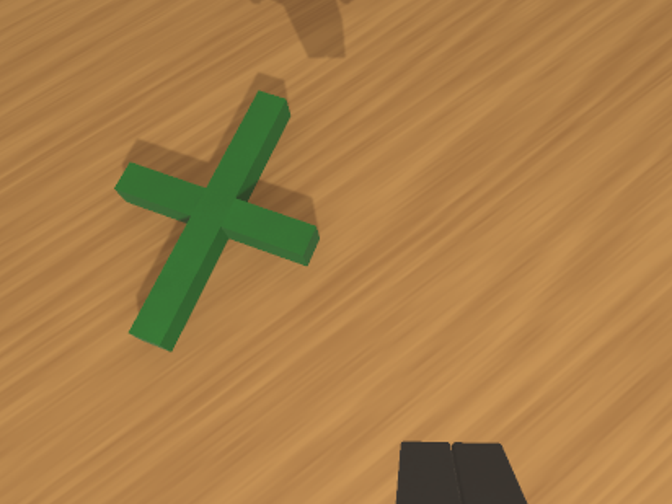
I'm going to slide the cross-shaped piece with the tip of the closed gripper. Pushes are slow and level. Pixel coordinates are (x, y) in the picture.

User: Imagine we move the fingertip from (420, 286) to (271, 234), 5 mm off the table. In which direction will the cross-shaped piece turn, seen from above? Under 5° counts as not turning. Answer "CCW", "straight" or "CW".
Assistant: straight
